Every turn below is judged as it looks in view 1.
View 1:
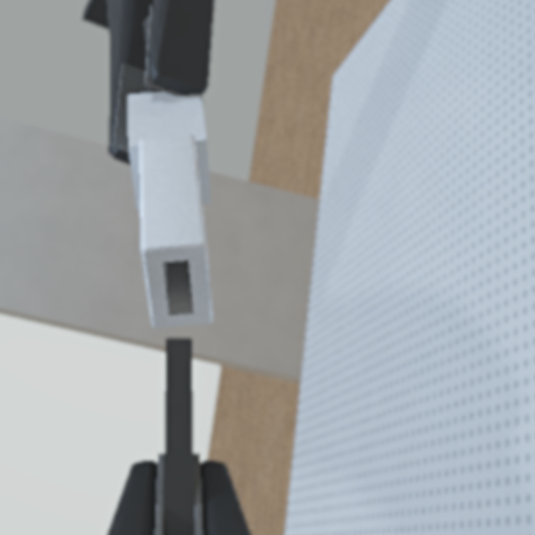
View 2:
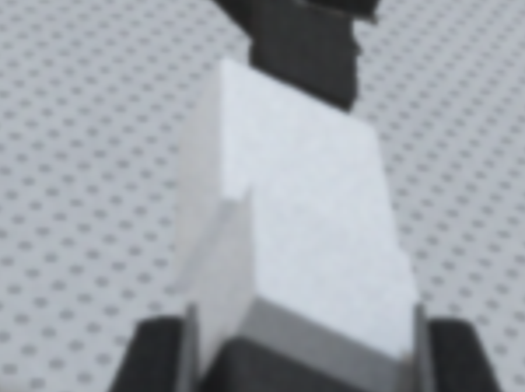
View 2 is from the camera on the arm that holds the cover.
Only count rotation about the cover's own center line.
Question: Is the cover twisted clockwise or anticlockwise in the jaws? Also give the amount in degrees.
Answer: 28.4 deg anticlockwise
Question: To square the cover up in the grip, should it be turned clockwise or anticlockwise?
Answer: Clockwise
